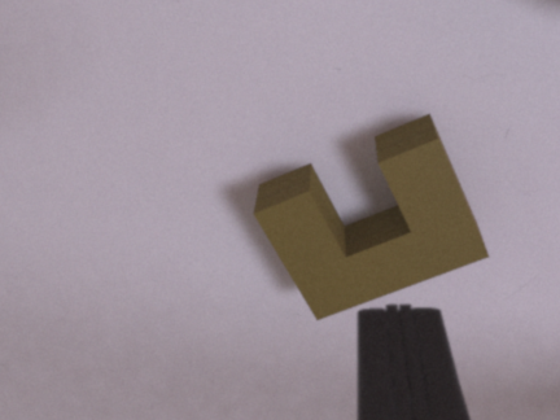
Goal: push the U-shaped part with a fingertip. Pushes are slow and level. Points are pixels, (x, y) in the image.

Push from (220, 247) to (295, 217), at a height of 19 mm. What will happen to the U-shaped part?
It slides, and turns clockwise by about 10° (seen from above).
